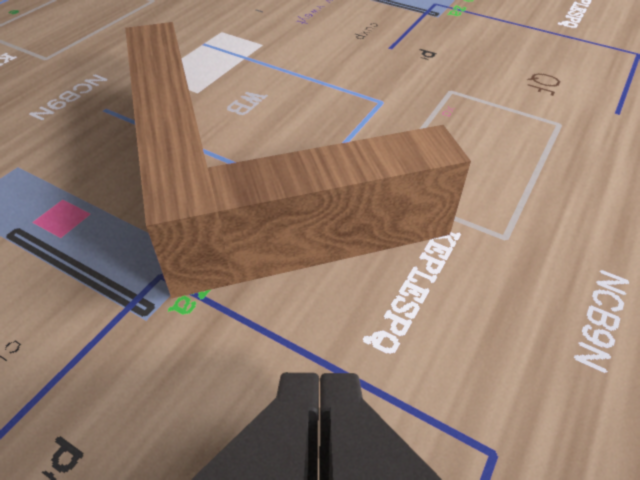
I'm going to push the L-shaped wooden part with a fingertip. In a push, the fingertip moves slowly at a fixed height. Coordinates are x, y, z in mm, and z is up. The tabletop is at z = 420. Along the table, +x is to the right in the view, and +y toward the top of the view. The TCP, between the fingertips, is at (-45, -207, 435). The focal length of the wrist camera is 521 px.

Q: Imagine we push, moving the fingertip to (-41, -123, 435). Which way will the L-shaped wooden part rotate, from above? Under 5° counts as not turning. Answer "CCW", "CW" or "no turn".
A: CCW

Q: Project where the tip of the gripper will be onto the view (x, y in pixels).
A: (331, 179)

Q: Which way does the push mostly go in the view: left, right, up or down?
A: up

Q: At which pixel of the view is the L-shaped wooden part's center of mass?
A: (233, 164)

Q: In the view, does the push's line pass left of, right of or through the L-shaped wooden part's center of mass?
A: Right of it

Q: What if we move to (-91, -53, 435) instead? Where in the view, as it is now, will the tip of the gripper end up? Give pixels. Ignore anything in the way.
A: (214, 72)

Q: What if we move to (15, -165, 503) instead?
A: (621, 68)
